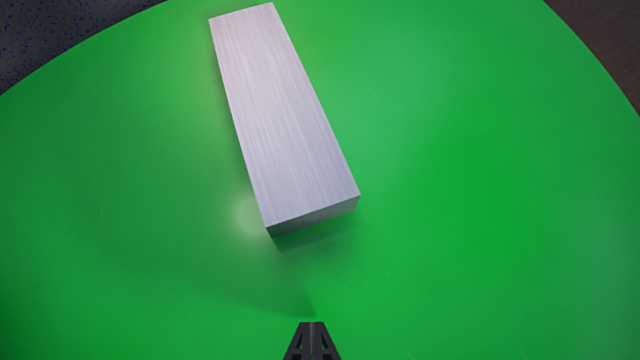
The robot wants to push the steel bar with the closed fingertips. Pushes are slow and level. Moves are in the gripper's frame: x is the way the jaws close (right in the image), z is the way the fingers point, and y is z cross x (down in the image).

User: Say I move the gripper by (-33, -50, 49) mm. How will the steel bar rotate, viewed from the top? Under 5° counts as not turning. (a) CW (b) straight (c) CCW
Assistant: a
